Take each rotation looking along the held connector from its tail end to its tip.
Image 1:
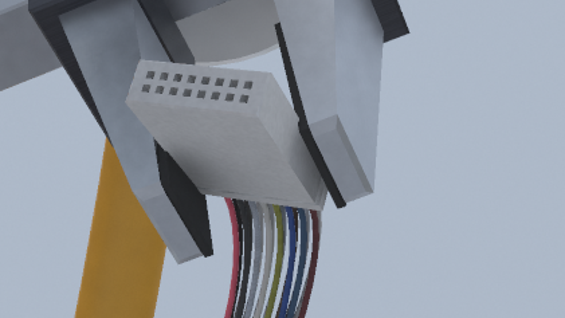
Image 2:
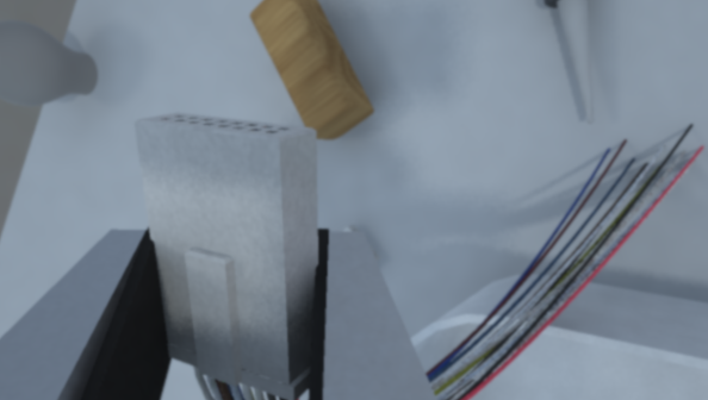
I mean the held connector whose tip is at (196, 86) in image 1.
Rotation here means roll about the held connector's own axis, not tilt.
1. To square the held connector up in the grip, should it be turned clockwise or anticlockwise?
Clockwise
